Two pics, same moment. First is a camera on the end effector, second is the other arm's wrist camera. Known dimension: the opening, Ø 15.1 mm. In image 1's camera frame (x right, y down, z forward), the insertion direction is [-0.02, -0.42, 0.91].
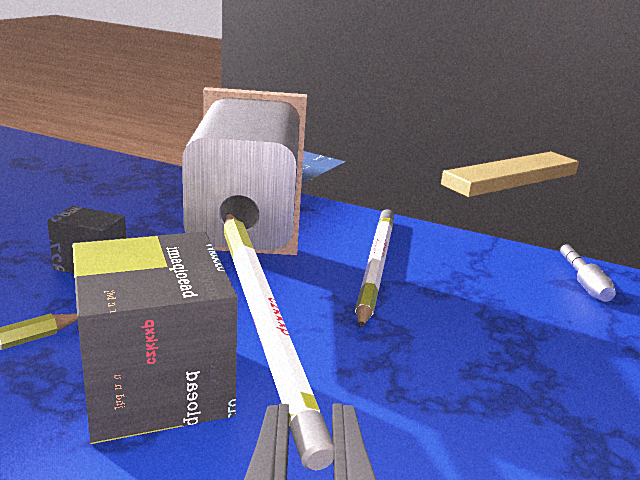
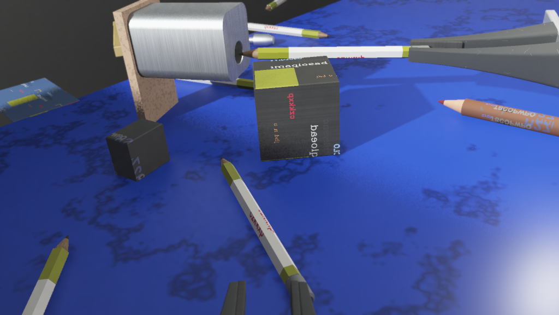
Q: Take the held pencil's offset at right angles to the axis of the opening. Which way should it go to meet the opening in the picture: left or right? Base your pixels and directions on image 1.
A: Right
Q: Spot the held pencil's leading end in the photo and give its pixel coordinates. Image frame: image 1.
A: (227, 213)
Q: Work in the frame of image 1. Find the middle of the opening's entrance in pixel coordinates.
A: (239, 213)
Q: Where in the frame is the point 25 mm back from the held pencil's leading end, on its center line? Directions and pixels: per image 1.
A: (239, 243)
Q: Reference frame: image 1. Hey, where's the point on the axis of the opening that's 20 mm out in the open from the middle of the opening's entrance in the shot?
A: (233, 234)
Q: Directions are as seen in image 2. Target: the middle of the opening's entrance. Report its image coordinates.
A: (239, 52)
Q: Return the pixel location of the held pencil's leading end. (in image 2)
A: (238, 54)
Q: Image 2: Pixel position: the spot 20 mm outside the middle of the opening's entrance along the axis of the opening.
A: (266, 53)
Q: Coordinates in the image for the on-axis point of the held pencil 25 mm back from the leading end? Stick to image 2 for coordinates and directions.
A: (275, 53)
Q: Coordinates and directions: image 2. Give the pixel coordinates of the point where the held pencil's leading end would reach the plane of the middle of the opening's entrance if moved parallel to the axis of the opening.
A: (236, 53)
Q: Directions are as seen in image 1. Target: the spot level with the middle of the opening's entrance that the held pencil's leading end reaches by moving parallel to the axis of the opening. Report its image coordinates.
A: (228, 211)
